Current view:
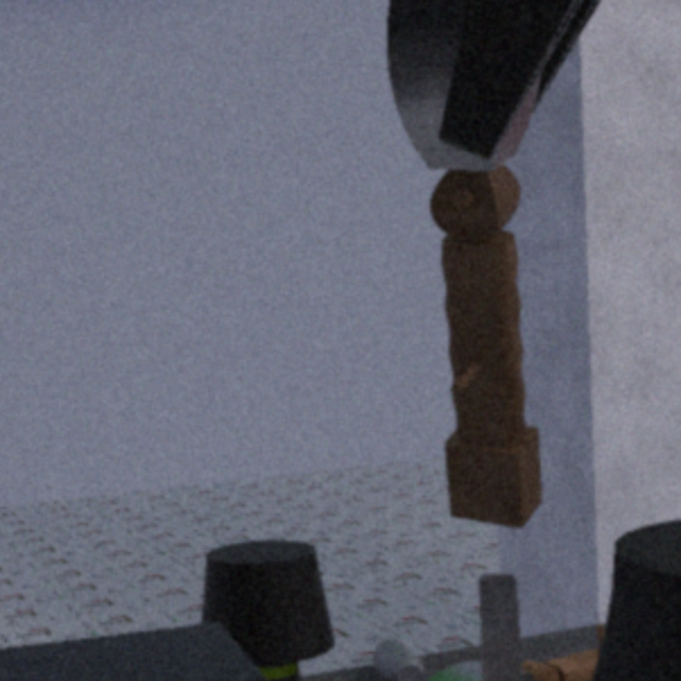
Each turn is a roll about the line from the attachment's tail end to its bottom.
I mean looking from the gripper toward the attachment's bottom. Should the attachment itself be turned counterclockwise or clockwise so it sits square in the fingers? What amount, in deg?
Counterclockwise, 22 degrees
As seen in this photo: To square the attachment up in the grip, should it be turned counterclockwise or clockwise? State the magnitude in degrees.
Counterclockwise, 22 degrees
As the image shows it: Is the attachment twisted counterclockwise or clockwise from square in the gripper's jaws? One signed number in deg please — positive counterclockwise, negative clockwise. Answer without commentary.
-22
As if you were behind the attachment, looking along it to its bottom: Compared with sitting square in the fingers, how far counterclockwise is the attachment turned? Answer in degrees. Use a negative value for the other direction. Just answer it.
-22
